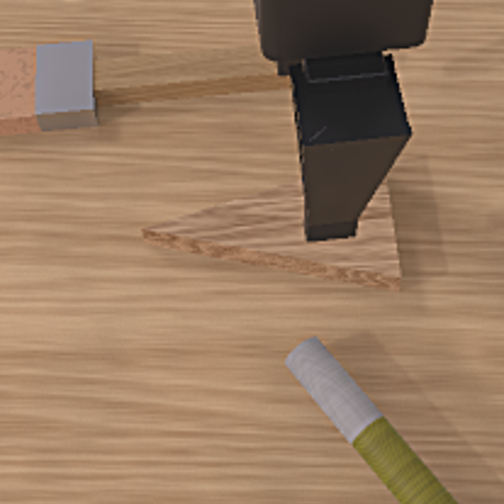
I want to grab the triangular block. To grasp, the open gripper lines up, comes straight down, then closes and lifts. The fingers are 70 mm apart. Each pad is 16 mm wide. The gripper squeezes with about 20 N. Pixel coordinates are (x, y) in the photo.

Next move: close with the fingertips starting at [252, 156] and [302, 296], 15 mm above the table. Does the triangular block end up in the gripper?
No
